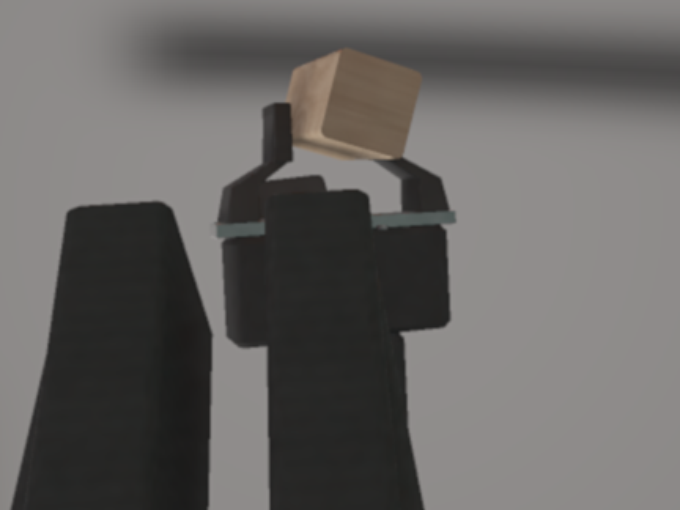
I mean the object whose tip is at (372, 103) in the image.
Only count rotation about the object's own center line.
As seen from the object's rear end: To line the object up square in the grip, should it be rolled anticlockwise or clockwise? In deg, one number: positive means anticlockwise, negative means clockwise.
-17.0
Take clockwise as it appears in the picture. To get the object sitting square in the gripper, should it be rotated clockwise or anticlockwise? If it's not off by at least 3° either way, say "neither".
anticlockwise
